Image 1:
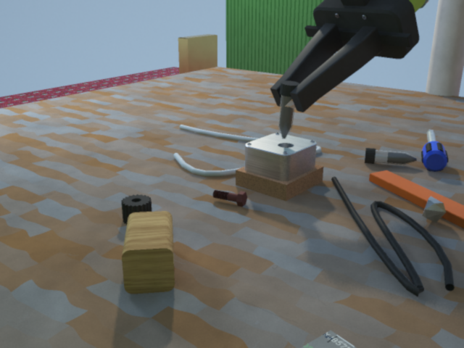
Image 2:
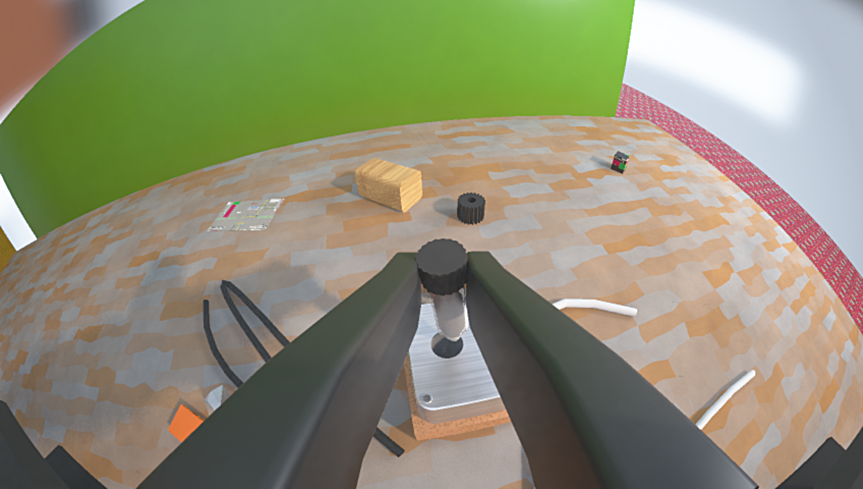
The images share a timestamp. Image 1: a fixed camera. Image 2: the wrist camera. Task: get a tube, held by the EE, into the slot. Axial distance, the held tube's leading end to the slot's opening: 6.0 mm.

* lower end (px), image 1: (283, 138)
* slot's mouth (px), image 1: (285, 145)
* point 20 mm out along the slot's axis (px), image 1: (286, 125)
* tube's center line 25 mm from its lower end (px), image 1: (286, 114)
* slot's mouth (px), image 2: (447, 343)
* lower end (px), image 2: (454, 338)
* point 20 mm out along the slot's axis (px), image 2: (447, 322)
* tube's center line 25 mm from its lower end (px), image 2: (449, 308)
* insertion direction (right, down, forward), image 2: [0.02, 0.72, 0.69]
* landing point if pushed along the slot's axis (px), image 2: (453, 344)
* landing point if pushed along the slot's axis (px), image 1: (283, 144)
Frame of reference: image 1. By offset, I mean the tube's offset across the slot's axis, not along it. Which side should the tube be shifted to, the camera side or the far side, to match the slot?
The camera side, 2.6 mm.
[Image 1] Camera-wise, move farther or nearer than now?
Nearer
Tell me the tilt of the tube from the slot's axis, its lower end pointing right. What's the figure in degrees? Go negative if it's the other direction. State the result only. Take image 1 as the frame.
-4
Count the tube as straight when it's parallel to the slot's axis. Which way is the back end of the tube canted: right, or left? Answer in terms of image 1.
It's canted right.
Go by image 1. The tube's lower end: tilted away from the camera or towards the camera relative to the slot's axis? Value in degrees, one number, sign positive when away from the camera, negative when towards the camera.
4
